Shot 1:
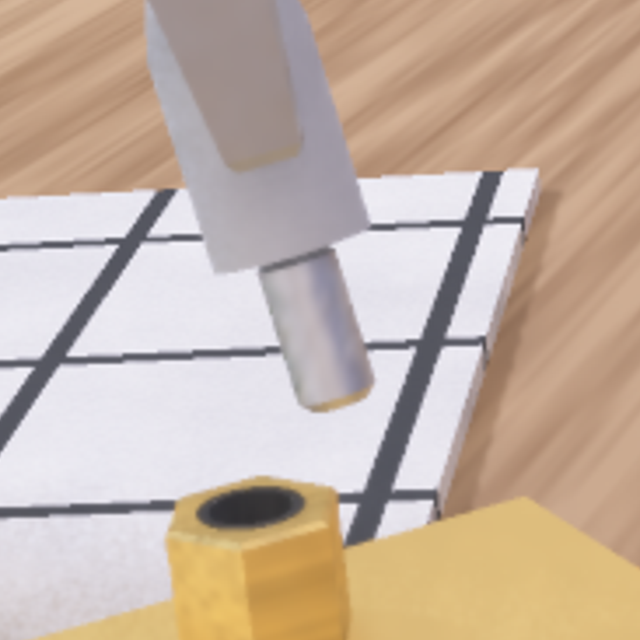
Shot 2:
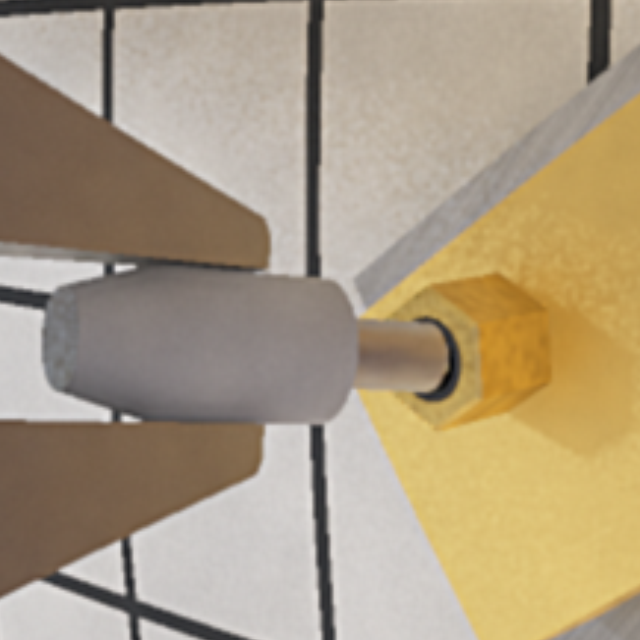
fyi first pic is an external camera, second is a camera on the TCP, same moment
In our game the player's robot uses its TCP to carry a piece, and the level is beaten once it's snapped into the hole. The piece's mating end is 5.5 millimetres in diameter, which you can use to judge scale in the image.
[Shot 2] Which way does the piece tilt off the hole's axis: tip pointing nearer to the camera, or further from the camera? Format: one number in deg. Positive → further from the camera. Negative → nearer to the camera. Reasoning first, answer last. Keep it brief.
If it were straight, the piece would be seen about 44° from end-on
It's seen about 54° from end-on
Its tail end leans 54 - 44 = 10° further from the camera, so its tip points nearer to the camera
Final answer: -10

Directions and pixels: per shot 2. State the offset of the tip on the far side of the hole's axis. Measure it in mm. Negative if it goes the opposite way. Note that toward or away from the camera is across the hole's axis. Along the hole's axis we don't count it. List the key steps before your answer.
Shot 2: tip at [434, 358], hole at [429, 359]
Shot 1: tip at [340, 404], hole at [251, 508]
Let g be the gap along the axis, d the offset away from shot 2's camera, and s the offset downward in shot 2
s ≈ 0.0 mm
In shot 2 it looks -0.5 mm out along the axis: 0.69 g + 0.72 d = -0.5
In shot 1 it looks 6.9 mm across the axis (right is positive): -1.0 d + 0.05 s = 6.9
Solving: g = 6.5 mm, d = -6.9 mm
Final answer: -6.9

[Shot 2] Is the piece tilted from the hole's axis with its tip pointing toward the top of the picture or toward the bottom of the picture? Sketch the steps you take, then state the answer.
Tip at [434, 358]
30 mm back along its center line: [94, 339]
If it were straight, that would be at [140, 427]
The difference has a component of 98.3 px toward the top of the picture
At about 14.91 px/mm, that's 98.3 / 14.91 = 6.6 mm
Its tail end leans asin(6.6 / 30) = 13° that way, so its tip points toward the bottom of the picture
Final answer: Down
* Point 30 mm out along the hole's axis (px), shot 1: [195, 82]
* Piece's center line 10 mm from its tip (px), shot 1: [297, 263]
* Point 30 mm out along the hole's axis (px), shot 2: [157, 424]
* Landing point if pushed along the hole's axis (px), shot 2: [487, 346]
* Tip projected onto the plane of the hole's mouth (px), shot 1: [351, 493]

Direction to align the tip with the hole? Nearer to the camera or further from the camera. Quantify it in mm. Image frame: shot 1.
0.5 mm nearer
